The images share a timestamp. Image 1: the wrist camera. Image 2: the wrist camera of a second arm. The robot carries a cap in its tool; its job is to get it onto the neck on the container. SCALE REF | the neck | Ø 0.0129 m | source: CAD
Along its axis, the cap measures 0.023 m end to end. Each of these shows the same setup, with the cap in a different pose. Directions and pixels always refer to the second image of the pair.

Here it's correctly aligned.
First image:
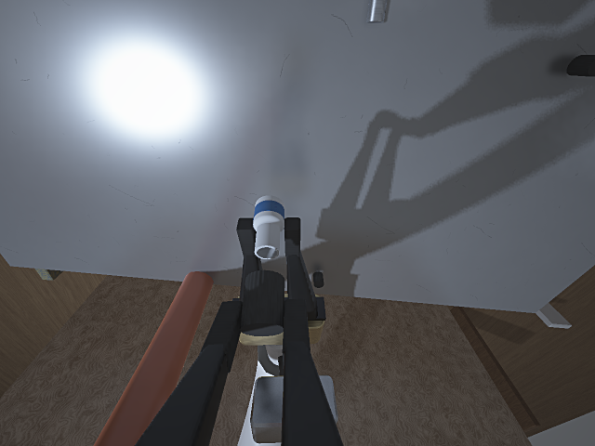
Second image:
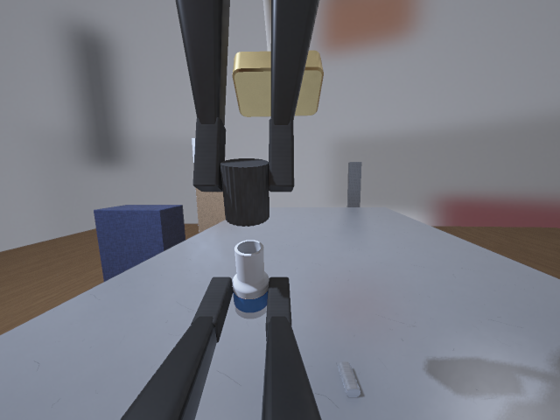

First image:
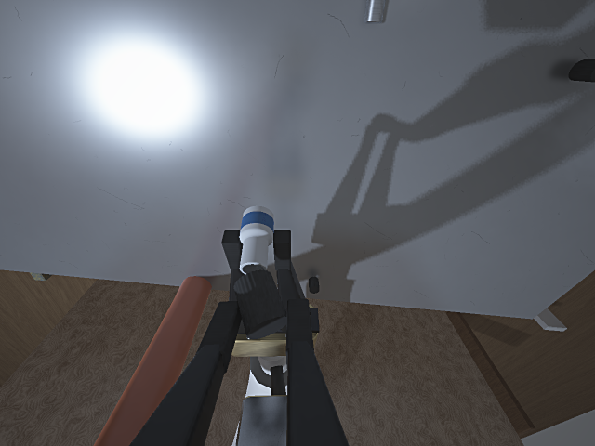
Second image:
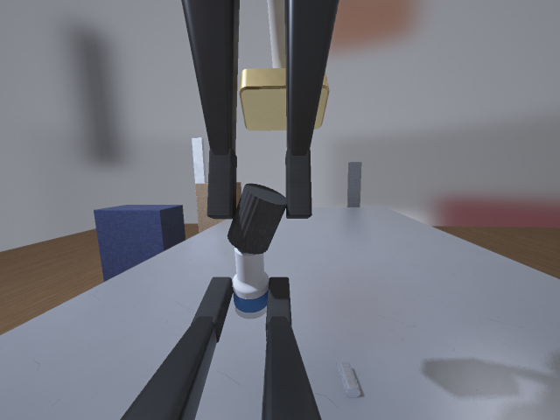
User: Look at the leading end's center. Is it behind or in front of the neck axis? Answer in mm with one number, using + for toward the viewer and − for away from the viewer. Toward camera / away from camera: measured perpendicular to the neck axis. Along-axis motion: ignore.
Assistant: 2.7
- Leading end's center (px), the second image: (248, 240)

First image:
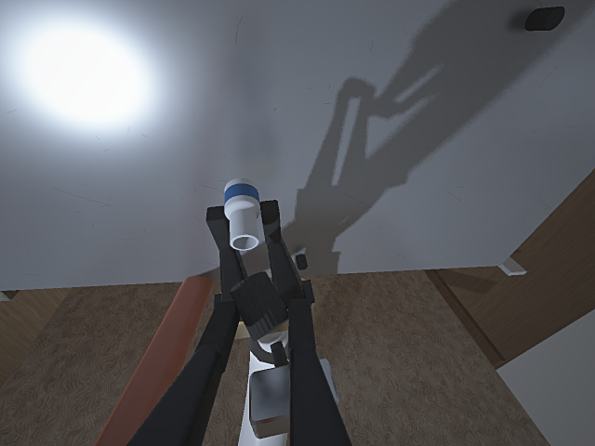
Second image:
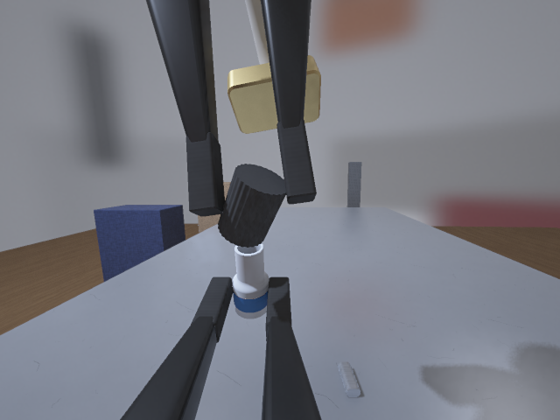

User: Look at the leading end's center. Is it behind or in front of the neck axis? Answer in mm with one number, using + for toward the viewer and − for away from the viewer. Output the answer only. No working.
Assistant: 10.5

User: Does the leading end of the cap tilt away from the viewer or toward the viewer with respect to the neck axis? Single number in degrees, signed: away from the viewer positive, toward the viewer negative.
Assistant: 14
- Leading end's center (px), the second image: (242, 229)

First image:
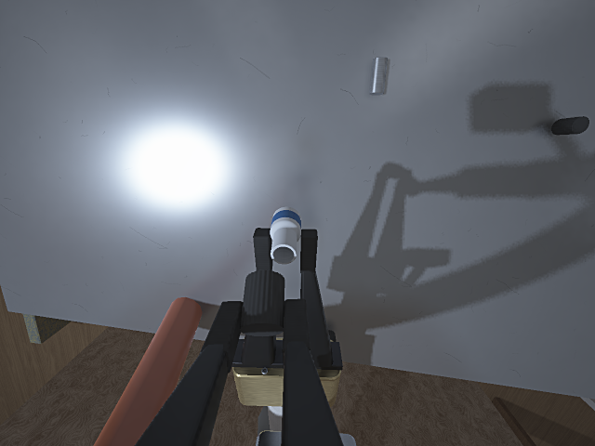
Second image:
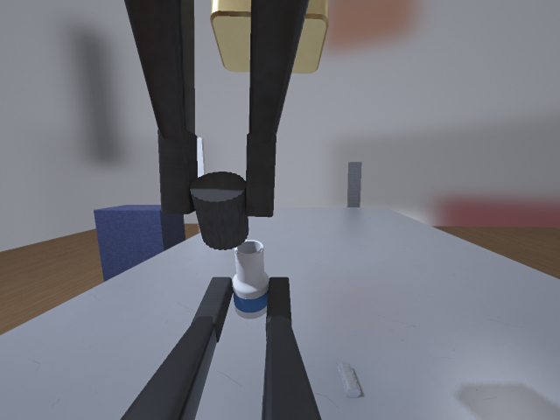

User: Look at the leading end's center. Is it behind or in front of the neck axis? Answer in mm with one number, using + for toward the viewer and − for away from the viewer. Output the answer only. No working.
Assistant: 4.5

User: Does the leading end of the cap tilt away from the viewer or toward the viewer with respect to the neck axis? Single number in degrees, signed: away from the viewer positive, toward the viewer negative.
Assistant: 17
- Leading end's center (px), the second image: (225, 232)
